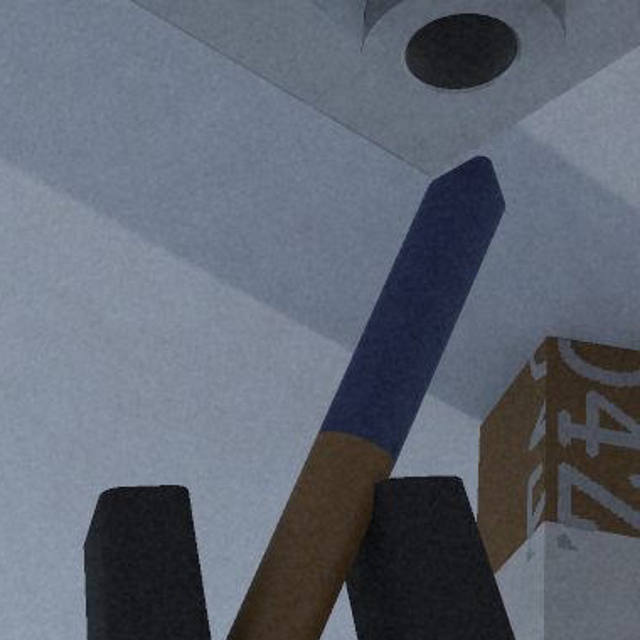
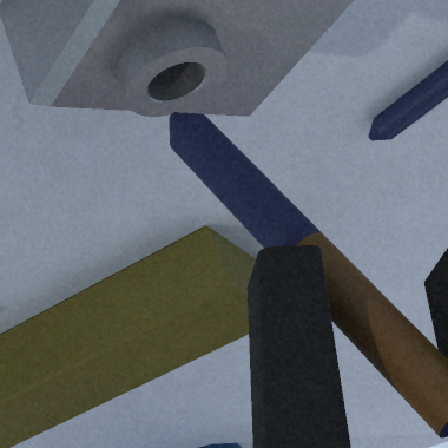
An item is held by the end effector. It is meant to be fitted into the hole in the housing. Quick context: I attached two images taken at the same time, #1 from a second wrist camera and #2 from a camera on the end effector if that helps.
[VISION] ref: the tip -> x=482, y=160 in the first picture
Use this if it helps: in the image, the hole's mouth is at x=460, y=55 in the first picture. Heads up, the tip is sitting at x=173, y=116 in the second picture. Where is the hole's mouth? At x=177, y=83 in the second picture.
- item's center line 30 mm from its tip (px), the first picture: x=327, y=515
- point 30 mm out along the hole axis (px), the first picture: x=444, y=396
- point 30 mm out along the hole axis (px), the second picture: x=263, y=290
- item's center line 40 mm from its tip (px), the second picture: x=403, y=355
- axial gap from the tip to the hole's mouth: 6.7 mm
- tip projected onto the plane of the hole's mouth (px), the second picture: x=155, y=73
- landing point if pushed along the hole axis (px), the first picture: x=484, y=92
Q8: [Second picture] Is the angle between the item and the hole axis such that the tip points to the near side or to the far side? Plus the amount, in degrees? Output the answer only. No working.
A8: far side, 7.7 degrees
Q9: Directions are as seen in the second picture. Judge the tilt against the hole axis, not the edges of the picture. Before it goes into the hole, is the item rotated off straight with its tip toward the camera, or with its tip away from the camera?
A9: It's rotated with its tip away from the camera.
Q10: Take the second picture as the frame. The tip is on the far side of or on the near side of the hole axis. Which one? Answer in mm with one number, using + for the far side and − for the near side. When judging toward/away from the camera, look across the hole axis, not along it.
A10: -4.1
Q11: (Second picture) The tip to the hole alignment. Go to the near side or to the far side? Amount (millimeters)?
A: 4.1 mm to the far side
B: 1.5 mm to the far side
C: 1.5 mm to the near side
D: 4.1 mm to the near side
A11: A
